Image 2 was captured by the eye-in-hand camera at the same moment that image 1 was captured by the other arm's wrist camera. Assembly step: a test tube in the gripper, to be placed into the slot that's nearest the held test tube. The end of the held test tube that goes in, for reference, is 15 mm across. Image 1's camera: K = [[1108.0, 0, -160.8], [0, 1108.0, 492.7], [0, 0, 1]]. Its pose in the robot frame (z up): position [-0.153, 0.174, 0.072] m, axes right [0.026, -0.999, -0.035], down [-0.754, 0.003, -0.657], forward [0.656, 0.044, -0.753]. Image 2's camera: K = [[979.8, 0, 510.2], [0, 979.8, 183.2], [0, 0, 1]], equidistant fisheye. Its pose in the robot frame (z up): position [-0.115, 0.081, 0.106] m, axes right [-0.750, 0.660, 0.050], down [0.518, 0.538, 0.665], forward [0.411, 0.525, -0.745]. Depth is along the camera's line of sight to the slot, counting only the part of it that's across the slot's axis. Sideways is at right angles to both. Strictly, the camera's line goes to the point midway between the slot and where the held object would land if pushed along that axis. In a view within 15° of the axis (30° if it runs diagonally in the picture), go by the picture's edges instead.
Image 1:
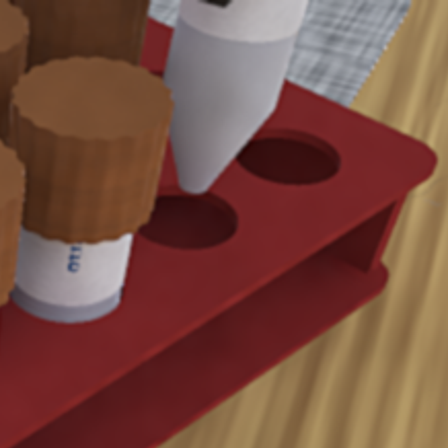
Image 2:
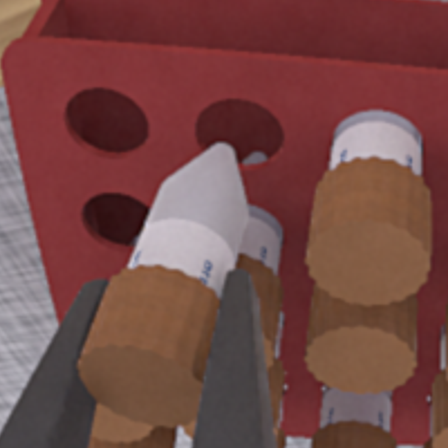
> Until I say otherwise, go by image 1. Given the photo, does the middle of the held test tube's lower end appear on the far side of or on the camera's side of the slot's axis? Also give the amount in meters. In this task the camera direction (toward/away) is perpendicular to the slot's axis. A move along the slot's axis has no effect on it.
0.0023 m to the far side
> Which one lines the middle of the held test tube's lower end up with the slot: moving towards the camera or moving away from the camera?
Towards
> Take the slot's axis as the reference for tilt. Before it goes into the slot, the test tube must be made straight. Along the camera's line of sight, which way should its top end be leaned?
Toward the camera
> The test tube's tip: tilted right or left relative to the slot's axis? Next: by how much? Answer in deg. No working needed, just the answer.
2° left
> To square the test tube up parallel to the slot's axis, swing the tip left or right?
Right
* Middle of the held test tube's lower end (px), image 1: [193, 186]
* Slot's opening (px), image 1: [182, 216]
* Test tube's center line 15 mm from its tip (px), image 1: [220, 85]
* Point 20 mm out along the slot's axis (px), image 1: [212, 87]
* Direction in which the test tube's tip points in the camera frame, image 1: [-0.01, 0.70, 0.72]
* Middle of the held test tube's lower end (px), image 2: [223, 151]
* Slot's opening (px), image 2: [239, 135]
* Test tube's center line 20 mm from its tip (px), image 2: [193, 235]
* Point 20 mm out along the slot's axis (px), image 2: [219, 216]
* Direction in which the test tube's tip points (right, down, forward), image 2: [0.02, -0.67, 0.75]
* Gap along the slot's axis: 0.0037 m
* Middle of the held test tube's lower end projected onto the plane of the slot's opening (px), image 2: [226, 138]
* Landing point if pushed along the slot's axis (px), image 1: [187, 208]
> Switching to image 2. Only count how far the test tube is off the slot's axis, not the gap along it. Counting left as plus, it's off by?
2.0 mm
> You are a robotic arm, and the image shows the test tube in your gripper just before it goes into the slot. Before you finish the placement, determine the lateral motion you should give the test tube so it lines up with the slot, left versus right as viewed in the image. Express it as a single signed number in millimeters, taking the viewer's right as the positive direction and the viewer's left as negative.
+2.0 mm
